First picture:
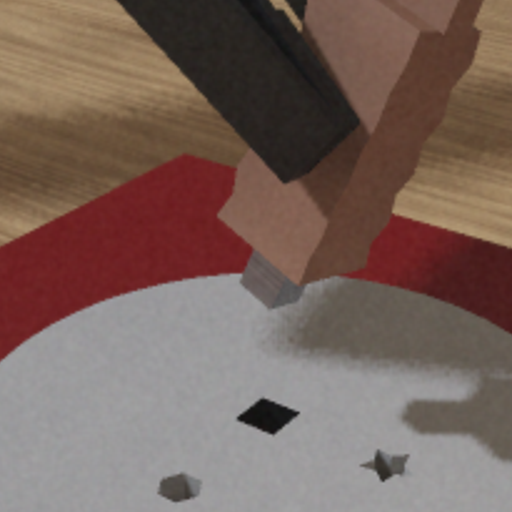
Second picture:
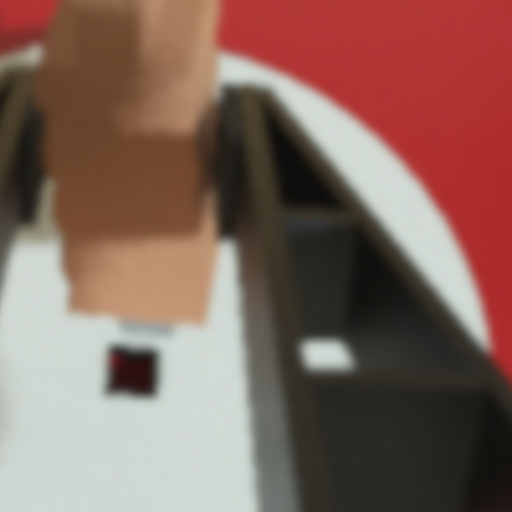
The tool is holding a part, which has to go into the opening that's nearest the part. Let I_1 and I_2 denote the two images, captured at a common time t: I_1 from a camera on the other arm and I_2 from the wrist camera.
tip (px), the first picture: (268, 293)
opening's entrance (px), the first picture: (267, 416)
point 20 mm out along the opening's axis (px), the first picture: (267, 288)
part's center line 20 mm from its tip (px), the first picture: (332, 157)
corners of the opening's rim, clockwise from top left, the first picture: (234, 419), (262, 397), (300, 412), (273, 435)
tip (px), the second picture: (151, 316)
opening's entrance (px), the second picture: (132, 371)
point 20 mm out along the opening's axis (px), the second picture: (152, 315)
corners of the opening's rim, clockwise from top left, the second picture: (106, 342), (162, 347), (159, 400), (102, 395)
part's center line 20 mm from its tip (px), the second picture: (140, 181)
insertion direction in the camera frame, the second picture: [-0.12, 0.47, 0.88]
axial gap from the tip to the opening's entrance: 19.4 mm
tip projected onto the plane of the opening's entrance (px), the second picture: (133, 370)
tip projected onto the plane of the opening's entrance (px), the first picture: (268, 416)
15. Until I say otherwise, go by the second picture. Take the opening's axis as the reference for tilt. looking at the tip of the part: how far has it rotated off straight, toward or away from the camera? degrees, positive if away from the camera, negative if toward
-17°
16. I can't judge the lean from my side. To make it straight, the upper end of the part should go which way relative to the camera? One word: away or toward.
toward
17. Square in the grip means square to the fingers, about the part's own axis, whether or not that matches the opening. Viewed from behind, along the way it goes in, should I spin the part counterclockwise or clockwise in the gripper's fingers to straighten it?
counterclockwise
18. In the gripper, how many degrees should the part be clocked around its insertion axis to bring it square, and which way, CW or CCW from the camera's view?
7° CCW
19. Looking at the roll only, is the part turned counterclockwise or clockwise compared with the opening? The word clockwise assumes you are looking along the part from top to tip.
clockwise
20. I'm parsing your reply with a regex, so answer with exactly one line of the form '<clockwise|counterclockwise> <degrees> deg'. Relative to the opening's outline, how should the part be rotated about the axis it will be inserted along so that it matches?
counterclockwise 7 deg
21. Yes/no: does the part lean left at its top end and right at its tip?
yes
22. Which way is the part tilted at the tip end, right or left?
Right
